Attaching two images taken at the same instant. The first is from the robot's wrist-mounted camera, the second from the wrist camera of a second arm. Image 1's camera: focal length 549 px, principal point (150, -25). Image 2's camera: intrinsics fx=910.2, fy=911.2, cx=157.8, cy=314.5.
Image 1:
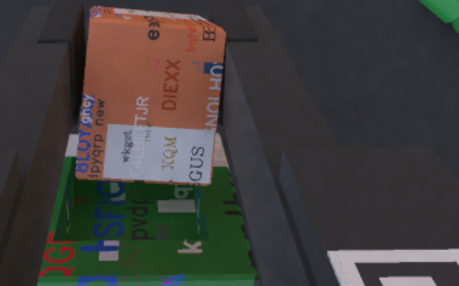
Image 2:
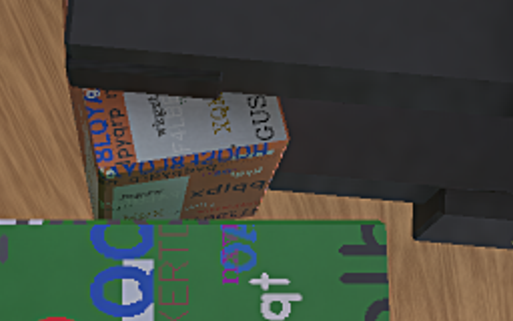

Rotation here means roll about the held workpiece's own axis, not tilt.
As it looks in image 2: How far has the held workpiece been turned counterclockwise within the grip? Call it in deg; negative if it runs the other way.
-5

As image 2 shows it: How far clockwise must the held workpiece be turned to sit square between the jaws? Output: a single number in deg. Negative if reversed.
-5

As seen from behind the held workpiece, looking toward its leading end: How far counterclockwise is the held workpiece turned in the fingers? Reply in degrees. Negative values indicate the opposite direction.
+5

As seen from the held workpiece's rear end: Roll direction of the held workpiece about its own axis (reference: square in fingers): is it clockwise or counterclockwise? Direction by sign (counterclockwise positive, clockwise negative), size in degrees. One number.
+5
